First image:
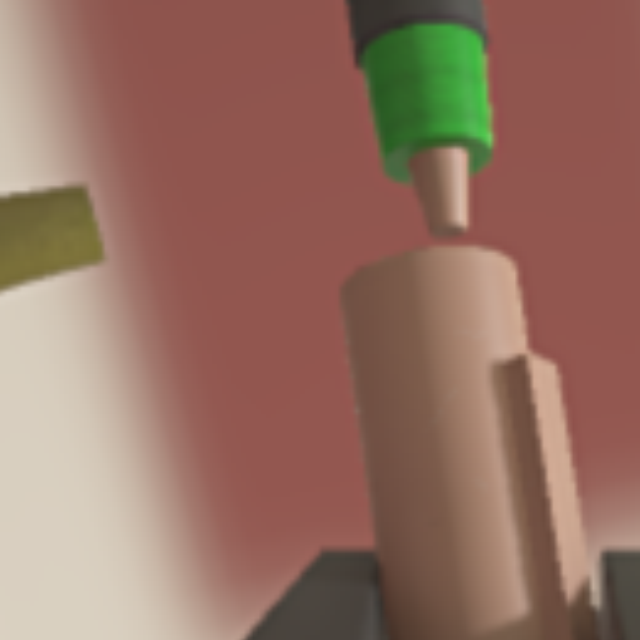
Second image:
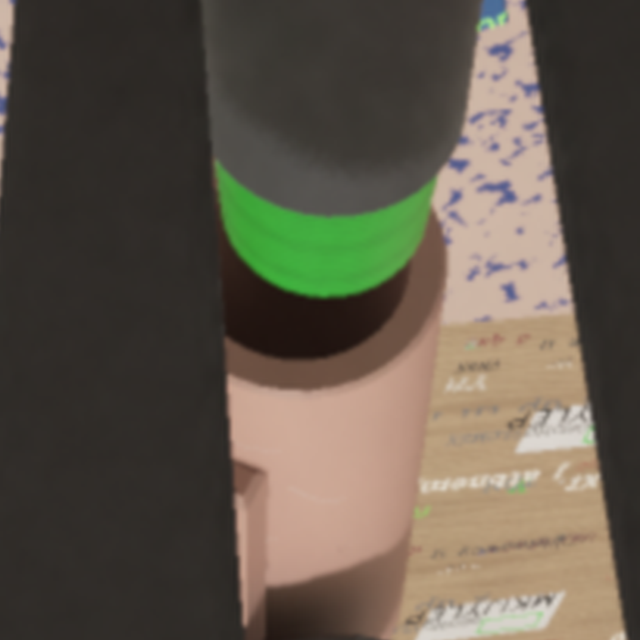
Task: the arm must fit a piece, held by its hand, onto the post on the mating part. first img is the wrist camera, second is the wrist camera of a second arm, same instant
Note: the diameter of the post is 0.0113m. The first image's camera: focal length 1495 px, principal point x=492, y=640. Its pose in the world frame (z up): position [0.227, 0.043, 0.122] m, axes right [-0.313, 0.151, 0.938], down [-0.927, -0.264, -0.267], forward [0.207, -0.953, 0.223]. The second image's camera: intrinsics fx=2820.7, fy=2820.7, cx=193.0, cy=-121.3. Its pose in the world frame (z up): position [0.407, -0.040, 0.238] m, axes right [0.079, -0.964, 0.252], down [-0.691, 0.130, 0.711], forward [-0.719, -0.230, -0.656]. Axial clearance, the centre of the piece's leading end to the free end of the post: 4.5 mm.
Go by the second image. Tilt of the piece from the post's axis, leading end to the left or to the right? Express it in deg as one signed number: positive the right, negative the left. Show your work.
Leading end at x=297, y=256
30 mm back along its center line: x=289, y=472
If it were straight, that would be at x=288, y=470
The difference has a component of 1.7 px to the right
At about 16.19 px/mm, that's 1.7 / 16.19 = 0.1 mm
Its rear end leans asin(0.1 / 30) = 0° that way
So: 0

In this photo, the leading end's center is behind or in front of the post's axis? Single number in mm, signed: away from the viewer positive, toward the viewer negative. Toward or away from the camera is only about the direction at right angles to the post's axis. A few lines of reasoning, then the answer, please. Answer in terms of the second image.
The second image: leading end at x=297, y=256, post at x=321, y=261
The first image: leading end at x=426, y=280, post at x=448, y=231
Let g be the gap along the axis, d the offset away from the second image's camera, and s the offset to the right in the second image
s ≈ -1.2 mm
In the second image it looks -0.2 mm out along the axis: 0.44 g - 0.9 d - 0.01 s = -0.2
In the first image it looks 3.9 mm out along the axis: 0.93 g + 0.04 d + 0.37 s = 3.9
Solving: g = 4.6 mm, d = 2.5 mm
So: 2.5

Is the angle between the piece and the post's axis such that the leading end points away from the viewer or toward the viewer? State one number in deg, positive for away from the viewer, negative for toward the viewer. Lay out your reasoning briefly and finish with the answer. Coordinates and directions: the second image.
Leading end at x=297, y=256
30 mm back along its center line: x=289, y=472
If it were straight, that would be at x=288, y=470
The difference has a component of 2.1 px toward the viewer
At about 15.35 px/mm, that's 2.1 / 15.35 = 0.1 mm
Its rear end leans asin(0.1 / 30) = 0° that way
So: 0
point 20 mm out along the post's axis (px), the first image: x=479, y=446
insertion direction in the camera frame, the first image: [-0.14, -0.98, 0.11]
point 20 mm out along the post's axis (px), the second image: x=311, y=415
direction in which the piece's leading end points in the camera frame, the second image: [-0.01, -0.56, -0.83]
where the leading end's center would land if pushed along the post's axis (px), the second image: x=299, y=217
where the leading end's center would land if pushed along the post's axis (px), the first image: x=419, y=231
